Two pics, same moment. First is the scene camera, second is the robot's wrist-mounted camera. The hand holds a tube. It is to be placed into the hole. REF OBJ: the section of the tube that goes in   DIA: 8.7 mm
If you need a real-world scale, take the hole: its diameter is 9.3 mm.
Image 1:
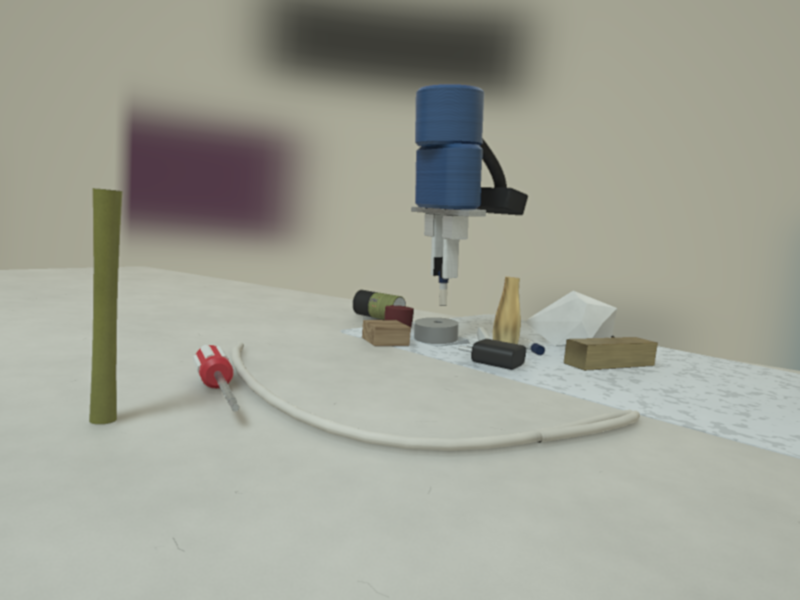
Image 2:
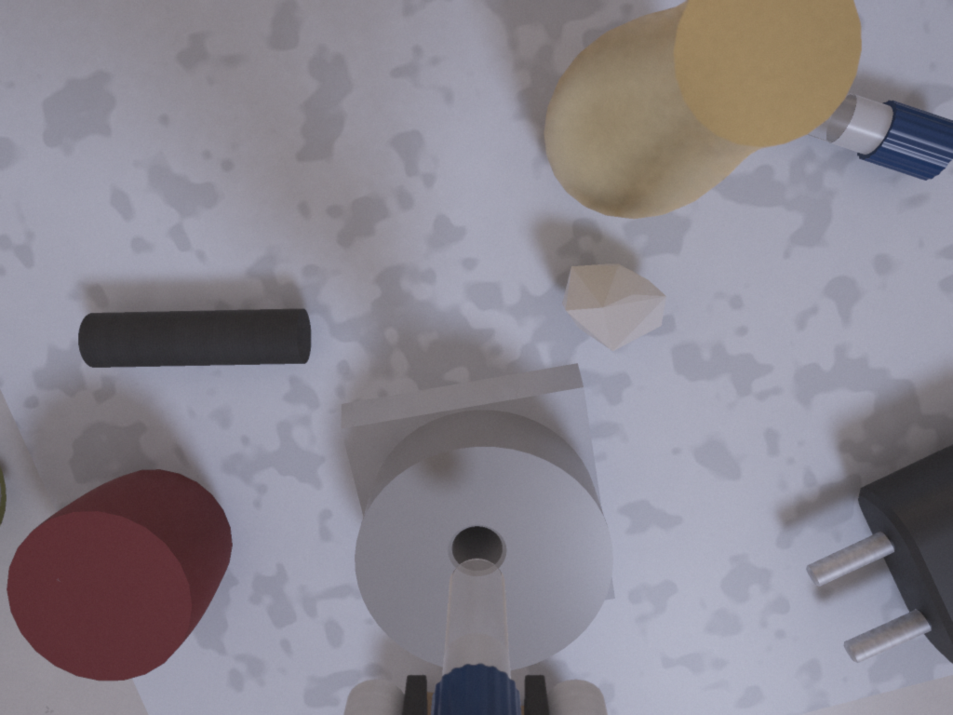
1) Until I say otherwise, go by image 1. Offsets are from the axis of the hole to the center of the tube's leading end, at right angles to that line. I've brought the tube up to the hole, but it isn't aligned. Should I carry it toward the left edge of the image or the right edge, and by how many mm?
The left edge, 4.6 mm
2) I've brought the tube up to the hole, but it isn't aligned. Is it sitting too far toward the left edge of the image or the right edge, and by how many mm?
The right edge, 4.6 mm
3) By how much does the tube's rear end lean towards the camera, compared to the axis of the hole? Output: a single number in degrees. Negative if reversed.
0
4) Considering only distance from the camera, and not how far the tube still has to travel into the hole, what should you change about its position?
Move it closer to the camera
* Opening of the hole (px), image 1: [438, 321]
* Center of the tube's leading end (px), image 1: [442, 305]
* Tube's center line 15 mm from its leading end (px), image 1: [443, 291]
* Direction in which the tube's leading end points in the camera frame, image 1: [-0.01, 0.98, 0.19]
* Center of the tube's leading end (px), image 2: [477, 580]
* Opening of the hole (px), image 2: [477, 550]
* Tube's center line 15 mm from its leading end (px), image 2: [476, 645]
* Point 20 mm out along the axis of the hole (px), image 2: [477, 621]
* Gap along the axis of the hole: 17.4 mm
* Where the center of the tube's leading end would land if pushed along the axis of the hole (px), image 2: [477, 523]
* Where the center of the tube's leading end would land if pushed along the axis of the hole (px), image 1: [442, 321]
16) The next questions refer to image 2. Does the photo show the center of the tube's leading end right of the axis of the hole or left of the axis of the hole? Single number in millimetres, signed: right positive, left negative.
0.0
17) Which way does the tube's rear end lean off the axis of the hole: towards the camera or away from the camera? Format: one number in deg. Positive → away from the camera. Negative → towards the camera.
0
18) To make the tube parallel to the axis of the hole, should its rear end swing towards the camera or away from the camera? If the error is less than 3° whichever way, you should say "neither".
neither
